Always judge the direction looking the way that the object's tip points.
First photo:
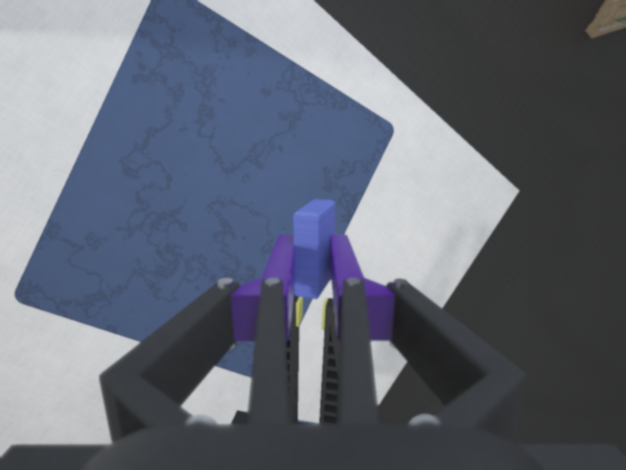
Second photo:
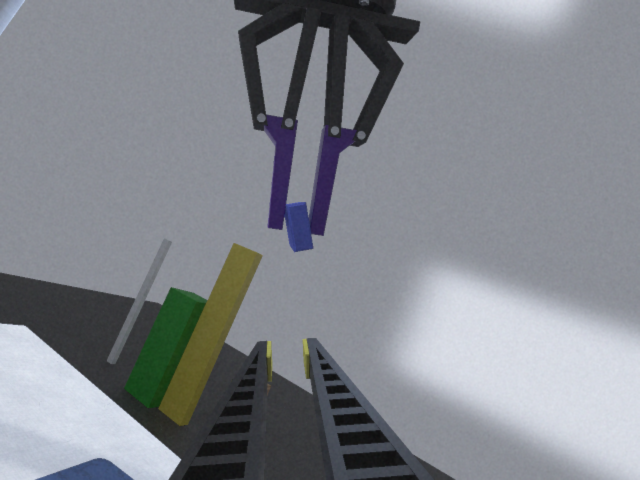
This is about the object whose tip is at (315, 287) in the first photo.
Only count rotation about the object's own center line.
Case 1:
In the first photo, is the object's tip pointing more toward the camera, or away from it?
away

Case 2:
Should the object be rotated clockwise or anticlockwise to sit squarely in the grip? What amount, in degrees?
18 degrees anticlockwise

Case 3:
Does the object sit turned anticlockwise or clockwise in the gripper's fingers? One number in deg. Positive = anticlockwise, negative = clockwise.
-18
